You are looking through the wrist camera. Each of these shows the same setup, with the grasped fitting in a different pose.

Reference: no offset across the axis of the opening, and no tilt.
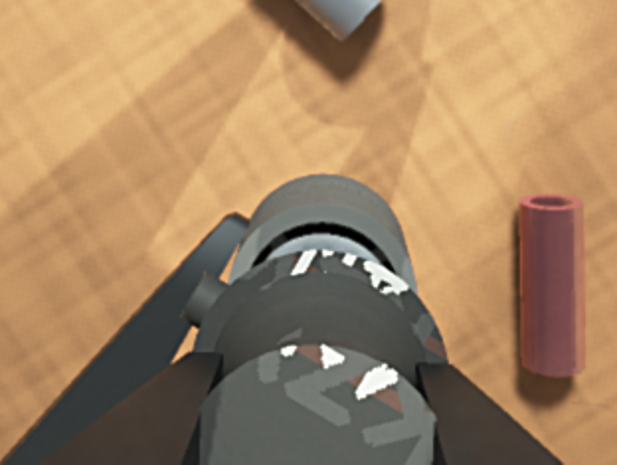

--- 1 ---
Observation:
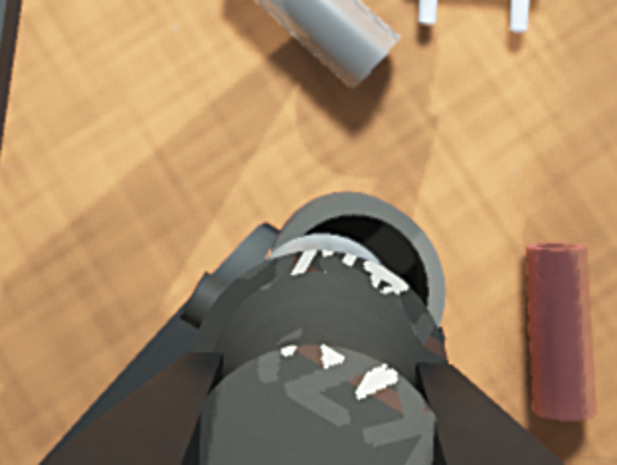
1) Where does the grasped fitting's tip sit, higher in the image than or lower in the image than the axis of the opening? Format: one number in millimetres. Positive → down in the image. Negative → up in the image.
1.0

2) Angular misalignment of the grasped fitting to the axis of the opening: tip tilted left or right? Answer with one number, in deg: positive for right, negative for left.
2

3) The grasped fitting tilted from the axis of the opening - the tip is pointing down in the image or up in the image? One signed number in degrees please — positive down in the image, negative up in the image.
-10

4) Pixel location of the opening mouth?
(354, 290)

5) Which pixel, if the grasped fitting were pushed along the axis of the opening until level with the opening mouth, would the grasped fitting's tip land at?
(320, 296)

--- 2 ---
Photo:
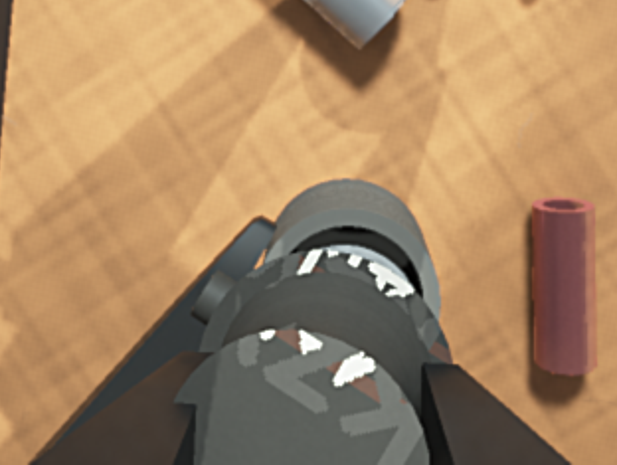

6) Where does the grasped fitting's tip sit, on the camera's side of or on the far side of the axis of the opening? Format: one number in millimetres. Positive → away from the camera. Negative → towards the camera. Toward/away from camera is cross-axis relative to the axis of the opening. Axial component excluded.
-0.4

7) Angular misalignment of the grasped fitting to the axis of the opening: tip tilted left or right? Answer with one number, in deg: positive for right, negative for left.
7

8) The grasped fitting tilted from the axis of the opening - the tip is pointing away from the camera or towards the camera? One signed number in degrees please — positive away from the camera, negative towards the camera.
4

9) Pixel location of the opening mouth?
(348, 301)

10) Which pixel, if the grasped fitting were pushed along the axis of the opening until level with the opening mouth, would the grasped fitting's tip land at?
(346, 298)

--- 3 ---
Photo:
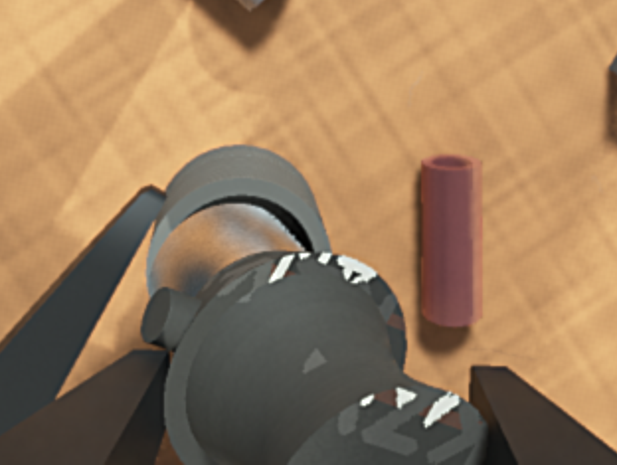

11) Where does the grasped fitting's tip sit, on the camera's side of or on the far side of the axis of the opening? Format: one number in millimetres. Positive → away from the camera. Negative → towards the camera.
-4.2

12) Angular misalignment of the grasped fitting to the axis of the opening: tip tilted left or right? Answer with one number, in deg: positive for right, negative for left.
-18

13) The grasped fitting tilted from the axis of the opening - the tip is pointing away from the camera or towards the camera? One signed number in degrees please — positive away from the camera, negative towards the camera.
-9

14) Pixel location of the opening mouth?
(240, 270)

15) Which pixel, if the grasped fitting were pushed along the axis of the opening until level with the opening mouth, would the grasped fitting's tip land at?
(221, 249)

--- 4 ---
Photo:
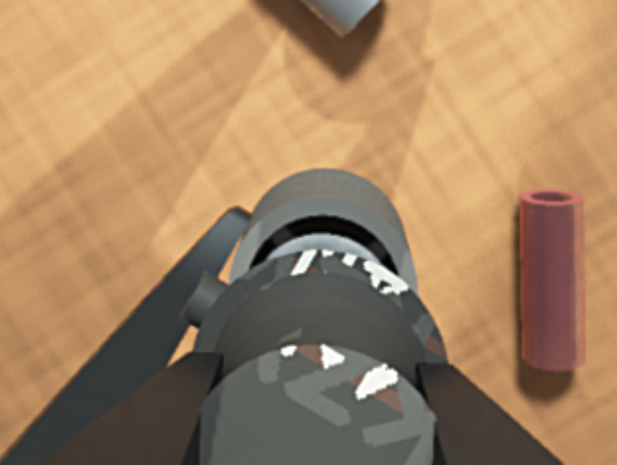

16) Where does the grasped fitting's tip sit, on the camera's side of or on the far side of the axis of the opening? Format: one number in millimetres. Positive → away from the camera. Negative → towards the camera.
0.9

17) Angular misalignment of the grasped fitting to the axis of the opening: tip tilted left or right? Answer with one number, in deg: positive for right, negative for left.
0

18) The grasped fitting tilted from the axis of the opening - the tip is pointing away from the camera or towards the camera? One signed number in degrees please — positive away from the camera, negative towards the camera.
0

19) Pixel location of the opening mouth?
(322, 292)

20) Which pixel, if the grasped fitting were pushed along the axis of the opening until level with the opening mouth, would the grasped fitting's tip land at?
(322, 297)

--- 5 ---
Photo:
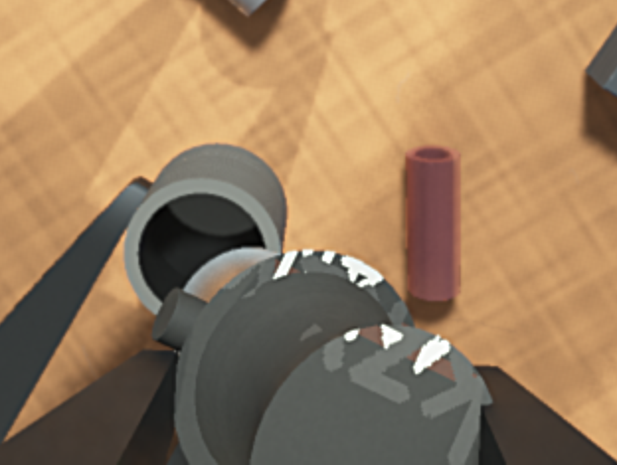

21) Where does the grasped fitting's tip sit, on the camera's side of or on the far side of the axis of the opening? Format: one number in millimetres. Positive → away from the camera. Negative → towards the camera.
-9.1

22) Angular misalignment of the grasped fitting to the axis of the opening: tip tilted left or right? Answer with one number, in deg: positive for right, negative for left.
-17

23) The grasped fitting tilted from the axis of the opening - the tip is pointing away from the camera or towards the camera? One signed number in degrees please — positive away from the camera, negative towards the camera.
15

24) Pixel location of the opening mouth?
(202, 255)

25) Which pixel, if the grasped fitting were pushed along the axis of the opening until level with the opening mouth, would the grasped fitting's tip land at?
(263, 232)

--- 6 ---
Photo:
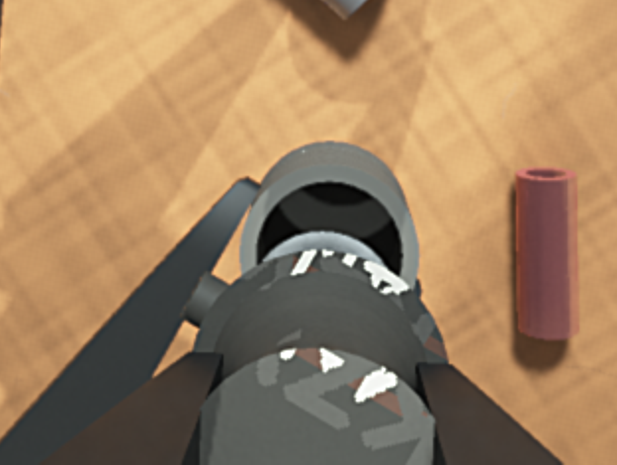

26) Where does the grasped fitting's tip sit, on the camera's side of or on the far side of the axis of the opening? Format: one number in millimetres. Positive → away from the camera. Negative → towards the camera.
4.6

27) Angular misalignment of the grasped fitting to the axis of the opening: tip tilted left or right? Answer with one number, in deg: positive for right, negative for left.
0

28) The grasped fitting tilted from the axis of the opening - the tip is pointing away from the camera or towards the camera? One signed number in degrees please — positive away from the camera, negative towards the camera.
-1

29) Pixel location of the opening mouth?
(329, 254)

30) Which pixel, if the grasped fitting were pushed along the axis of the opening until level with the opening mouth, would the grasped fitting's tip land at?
(323, 277)

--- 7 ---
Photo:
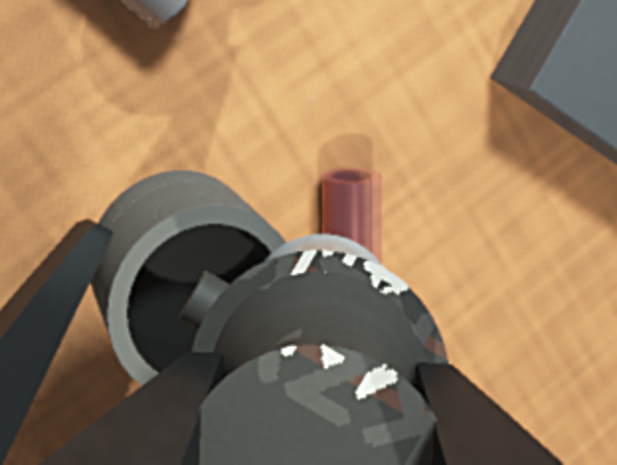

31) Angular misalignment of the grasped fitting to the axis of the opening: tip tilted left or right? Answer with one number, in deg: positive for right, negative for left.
21

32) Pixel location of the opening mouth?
(207, 303)

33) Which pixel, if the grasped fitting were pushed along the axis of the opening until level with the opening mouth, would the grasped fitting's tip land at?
(310, 295)
